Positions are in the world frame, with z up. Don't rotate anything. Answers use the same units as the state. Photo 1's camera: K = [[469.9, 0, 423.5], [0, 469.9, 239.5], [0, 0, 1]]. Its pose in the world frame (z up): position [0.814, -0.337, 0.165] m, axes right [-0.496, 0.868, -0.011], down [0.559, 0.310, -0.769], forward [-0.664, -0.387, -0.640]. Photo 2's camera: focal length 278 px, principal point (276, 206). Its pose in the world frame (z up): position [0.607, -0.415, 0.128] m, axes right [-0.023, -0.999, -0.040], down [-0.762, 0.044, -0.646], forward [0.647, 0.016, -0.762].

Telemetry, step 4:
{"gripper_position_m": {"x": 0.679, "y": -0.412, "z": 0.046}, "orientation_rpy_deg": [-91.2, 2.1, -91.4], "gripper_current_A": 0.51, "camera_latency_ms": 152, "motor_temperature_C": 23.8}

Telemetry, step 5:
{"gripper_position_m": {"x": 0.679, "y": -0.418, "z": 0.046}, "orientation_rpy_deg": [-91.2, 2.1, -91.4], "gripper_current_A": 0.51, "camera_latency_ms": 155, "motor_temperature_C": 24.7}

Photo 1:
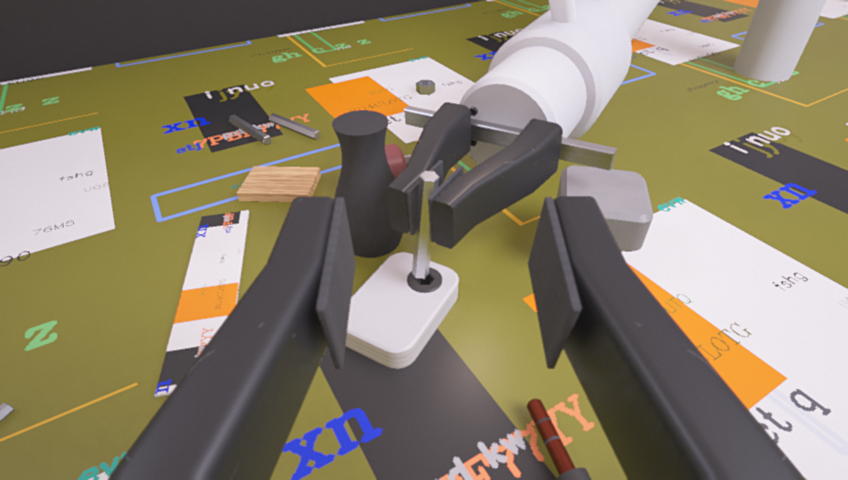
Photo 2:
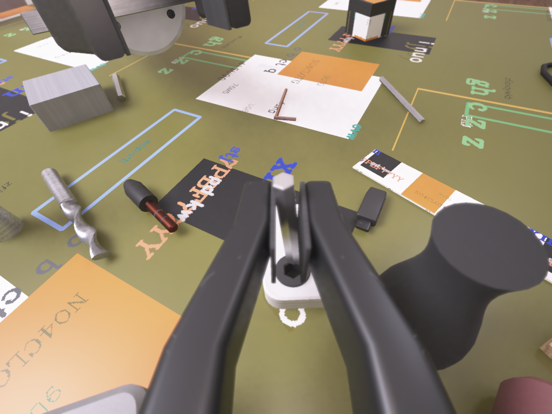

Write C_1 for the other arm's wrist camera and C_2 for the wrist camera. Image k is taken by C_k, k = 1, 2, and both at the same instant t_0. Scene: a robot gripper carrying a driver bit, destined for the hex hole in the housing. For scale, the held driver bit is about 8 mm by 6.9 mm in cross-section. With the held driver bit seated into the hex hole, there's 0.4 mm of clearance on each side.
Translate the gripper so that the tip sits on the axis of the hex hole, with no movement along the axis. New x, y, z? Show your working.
Now at {"x": 0.679, "y": -0.418, "z": 0.046}
Move by {"x": -0.003, "y": 0.001, "z": 0.000}
x: 0.679 - 0.003 = 0.676
y: -0.418 + 0.001 = -0.417
z: 0.046 + 0.000 = 0.046
Answer: {"x": 0.676, "y": -0.417, "z": 0.046}
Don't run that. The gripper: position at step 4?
{"x": 0.679, "y": -0.412, "z": 0.046}
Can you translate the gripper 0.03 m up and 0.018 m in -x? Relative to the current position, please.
{"x": -0.018, "y": 0.000, "z": 0.030}
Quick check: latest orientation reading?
[-91.2, 2.1, -91.4]
